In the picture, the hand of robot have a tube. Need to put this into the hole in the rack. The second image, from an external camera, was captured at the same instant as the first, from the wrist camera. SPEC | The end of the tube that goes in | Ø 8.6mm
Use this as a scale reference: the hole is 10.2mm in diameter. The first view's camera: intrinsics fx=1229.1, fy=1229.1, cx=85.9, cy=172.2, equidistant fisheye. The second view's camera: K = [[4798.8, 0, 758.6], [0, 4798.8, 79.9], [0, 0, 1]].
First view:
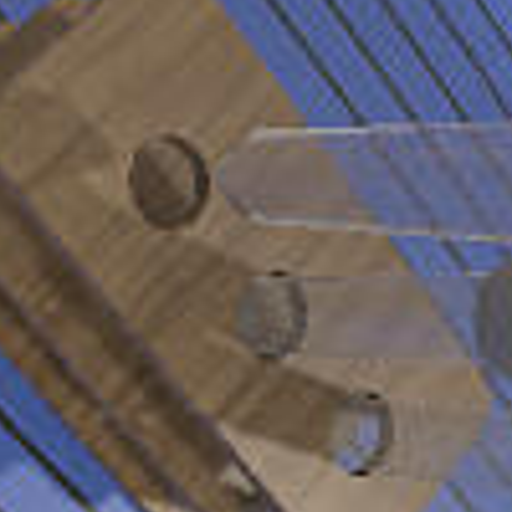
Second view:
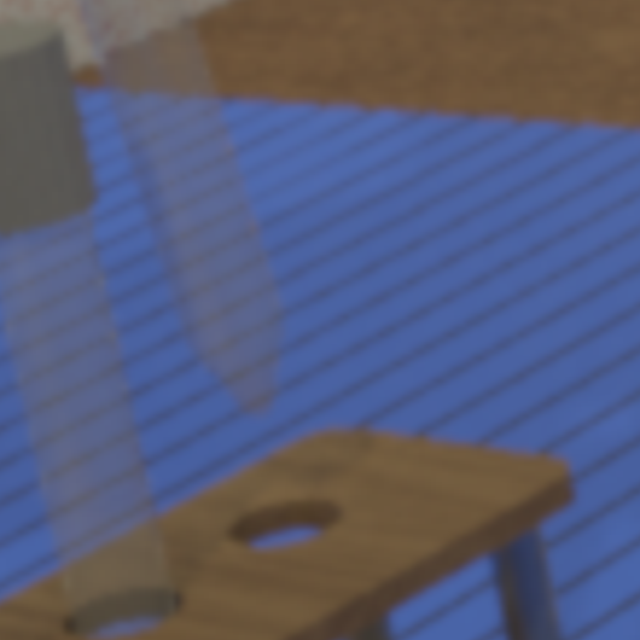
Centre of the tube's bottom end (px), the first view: (222, 175)
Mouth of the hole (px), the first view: (170, 182)
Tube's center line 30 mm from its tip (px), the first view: (414, 180)
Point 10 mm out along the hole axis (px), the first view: (223, 175)
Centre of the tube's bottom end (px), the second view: (261, 412)
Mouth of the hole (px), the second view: (285, 522)
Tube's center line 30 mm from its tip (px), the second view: (160, 88)
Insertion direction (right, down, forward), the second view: [0.16, 0.95, 0.28]
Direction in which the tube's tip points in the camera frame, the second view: [0.26, 0.94, 0.22]
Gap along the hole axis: 0.0103 m
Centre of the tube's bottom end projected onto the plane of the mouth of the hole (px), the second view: (283, 521)
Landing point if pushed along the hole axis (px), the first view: (168, 183)
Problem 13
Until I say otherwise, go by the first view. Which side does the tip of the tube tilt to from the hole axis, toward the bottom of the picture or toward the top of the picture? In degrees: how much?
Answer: Up, 5 degrees
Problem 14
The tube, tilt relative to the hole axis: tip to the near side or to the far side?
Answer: Far side
